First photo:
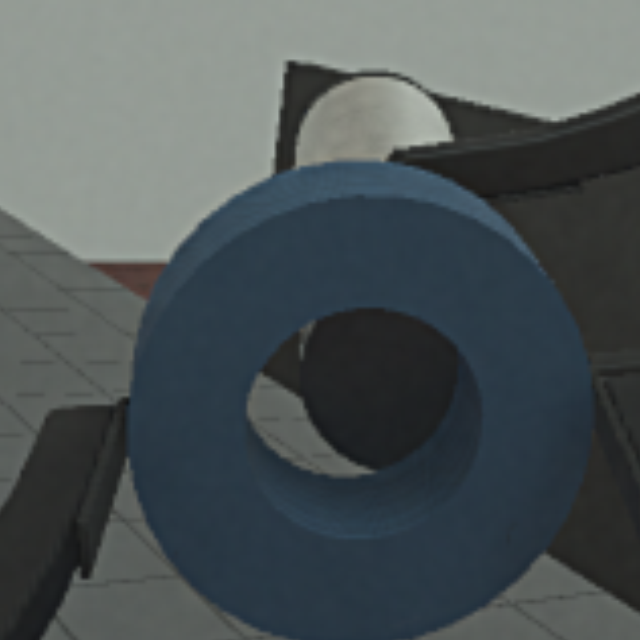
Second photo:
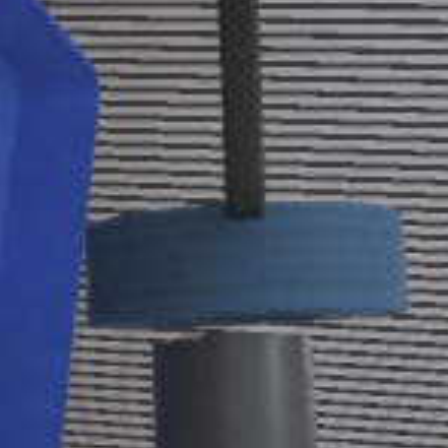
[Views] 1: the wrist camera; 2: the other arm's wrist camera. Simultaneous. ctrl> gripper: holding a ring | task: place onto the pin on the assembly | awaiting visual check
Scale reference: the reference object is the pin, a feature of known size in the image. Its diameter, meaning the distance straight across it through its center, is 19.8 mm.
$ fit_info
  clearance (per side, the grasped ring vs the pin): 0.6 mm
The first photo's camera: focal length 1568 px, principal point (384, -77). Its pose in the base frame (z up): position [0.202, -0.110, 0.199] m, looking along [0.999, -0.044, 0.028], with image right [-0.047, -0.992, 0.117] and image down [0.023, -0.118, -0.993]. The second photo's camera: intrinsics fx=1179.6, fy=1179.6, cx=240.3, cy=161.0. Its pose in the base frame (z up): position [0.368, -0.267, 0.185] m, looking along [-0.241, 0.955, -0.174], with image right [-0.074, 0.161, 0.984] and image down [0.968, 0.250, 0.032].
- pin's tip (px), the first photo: (400, 375)
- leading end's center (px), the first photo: (350, 370)
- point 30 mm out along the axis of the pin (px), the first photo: (417, 519)
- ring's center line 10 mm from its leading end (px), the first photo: (361, 412)
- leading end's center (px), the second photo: (248, 320)
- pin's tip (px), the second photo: (232, 343)
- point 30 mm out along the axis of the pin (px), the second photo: (224, 111)
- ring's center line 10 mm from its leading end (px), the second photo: (244, 242)
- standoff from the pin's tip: 3.4 mm
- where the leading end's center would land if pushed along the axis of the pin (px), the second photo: (249, 347)
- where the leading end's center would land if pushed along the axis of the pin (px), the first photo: (349, 357)
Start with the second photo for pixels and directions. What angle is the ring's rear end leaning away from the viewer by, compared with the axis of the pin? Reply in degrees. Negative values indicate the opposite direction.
-5
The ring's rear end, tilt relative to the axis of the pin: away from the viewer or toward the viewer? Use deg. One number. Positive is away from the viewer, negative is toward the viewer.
-5
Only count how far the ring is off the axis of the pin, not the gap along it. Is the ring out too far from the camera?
Yes
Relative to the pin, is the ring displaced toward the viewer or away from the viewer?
Away from the viewer
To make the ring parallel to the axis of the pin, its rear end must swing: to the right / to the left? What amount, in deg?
1° right
